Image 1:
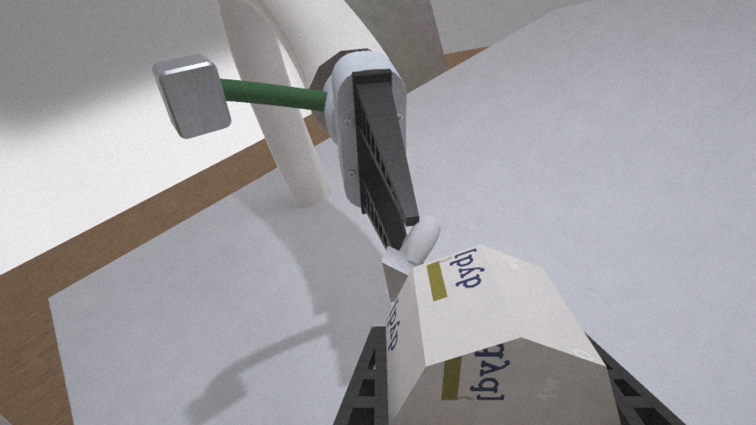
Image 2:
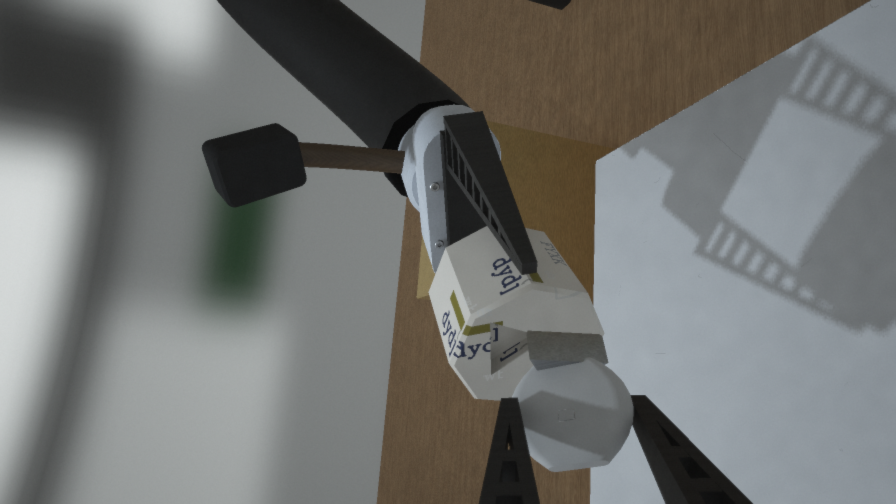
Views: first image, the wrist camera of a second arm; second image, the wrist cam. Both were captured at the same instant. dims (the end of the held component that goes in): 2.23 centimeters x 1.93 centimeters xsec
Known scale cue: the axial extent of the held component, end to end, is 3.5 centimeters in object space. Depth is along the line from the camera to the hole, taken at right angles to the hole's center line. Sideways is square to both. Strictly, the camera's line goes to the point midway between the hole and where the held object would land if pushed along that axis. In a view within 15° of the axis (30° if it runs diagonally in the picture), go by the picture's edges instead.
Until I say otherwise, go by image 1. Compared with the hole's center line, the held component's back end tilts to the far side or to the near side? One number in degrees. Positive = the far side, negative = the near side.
-8
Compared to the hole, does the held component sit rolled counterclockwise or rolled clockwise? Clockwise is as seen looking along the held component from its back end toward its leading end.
counterclockwise
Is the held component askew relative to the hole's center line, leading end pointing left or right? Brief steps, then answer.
Leading end at [401, 284]
30 mm back along its center line: [420, 236]
If it were straight, that would be at [398, 245]
The difference has a component of 23.2 px right
At about 2.29 px/mm, that's 23.2 / 2.29 = 10.1 mm
Its back end leans asin(10.1 / 30) = 20° that way, so its leading end points left
=> left
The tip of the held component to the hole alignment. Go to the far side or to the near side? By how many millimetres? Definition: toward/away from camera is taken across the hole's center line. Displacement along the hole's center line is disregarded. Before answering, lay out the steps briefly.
Image 1: leading end at [401, 284], hole at [459, 299]
Image 2: leading end at [557, 342], hole at [510, 345]
Let g be the gap along the axis, d the offset away from image 1's camera, and s the offset to the right in image 1
s ≈ -19.1 mm
In image 1 it looks 10.5 mm out along the axis: 0.61 g - 0.79 d - 0.08 s = 10.5
In image 2 it looks 4.6 mm out along the axis: 0.73 g + 0.33 d + 0.6 s = 4.6
Solving: g = 20.1 mm, d = 4.2 mm
=> near side, 4.2 mm
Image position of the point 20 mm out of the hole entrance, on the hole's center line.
[450, 266]
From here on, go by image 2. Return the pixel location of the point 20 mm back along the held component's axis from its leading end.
[568, 408]
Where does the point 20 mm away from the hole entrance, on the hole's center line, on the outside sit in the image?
[530, 389]
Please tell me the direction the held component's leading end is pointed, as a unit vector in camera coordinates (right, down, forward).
[-0.01, -0.77, 0.63]
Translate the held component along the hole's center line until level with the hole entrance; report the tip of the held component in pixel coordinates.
[534, 301]
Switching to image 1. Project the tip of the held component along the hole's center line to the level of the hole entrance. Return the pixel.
[404, 319]
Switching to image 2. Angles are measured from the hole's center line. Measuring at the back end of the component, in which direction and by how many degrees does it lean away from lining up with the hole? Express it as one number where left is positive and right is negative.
+17°
